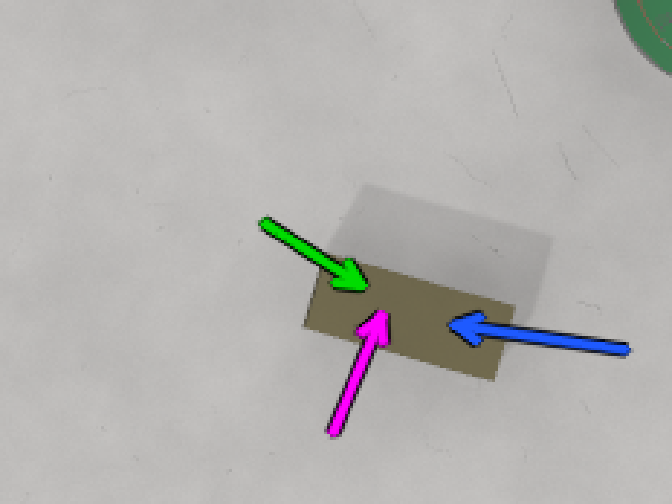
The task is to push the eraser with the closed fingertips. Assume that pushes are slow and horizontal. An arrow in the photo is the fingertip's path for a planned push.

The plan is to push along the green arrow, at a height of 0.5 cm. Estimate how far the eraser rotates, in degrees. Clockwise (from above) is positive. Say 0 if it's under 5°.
0
